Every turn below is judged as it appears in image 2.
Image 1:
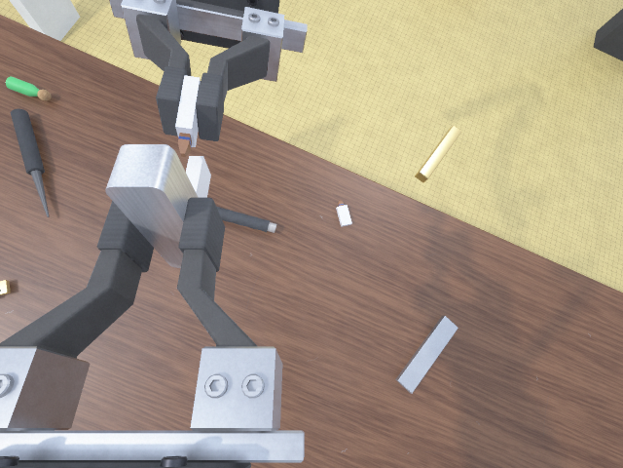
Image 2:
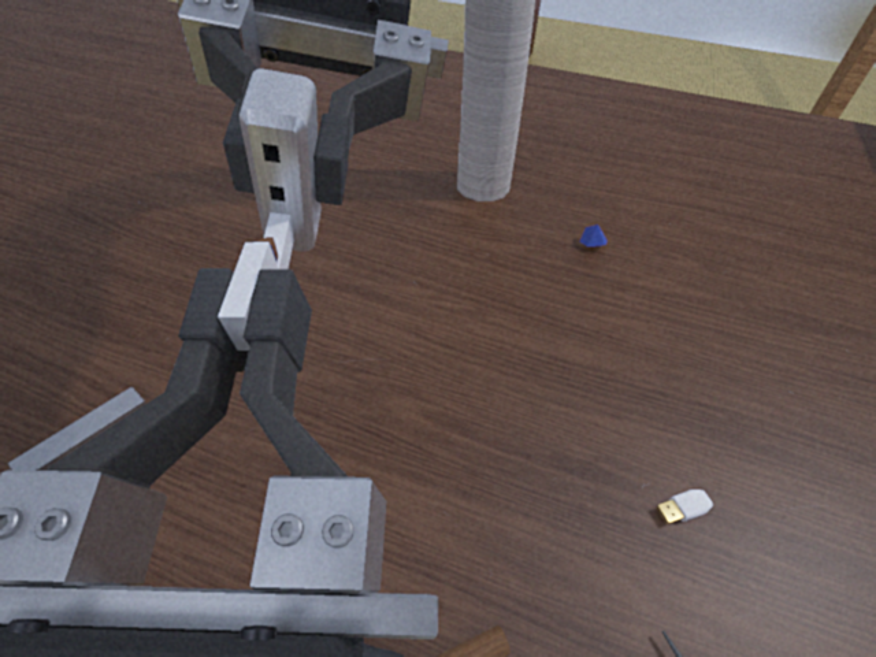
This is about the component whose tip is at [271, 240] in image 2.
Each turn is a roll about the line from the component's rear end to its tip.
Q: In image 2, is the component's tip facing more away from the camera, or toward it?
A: Away
